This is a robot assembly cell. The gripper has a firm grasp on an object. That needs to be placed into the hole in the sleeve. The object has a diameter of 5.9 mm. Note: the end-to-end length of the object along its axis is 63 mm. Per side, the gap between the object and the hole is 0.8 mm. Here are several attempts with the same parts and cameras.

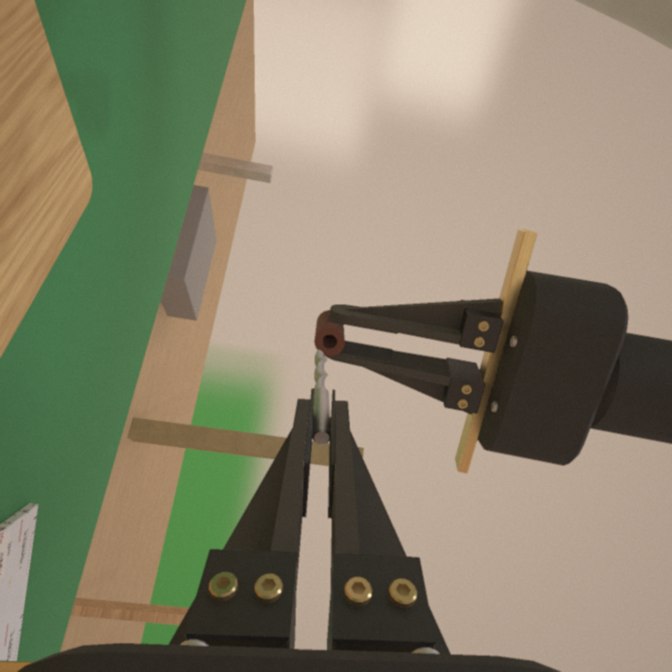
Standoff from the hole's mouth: 21.9 mm

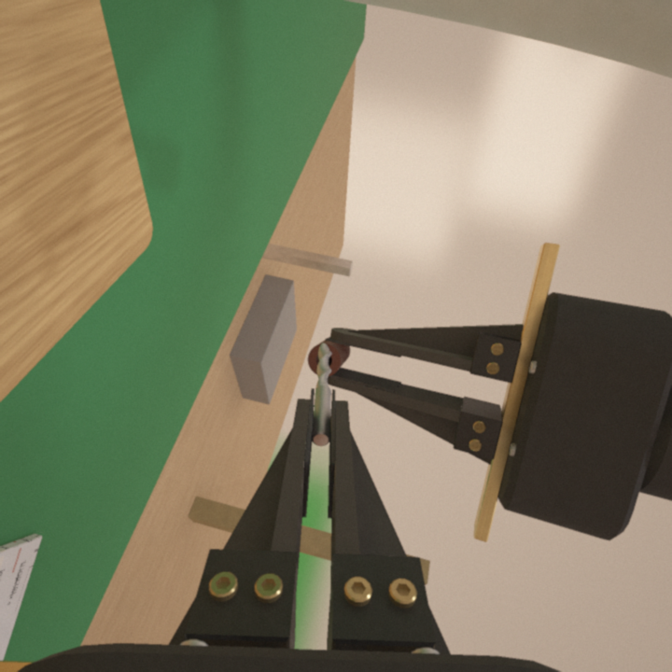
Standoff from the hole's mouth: 2.1 mm

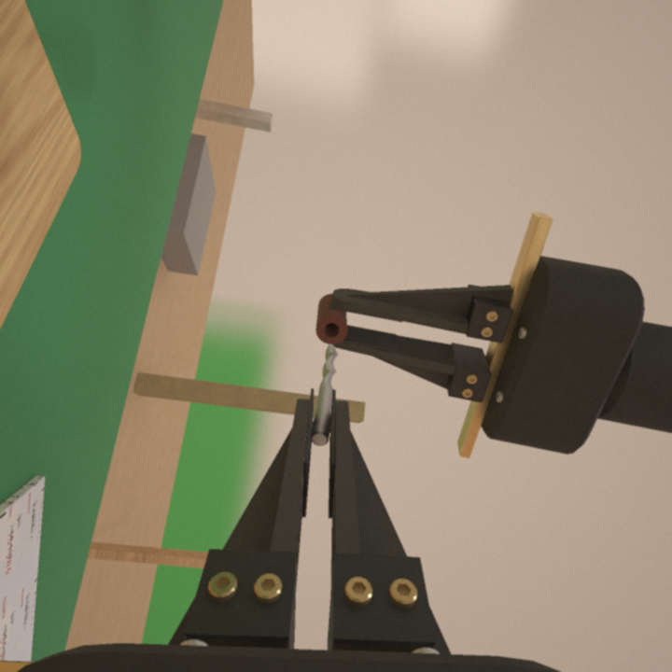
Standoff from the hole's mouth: 17.1 mm
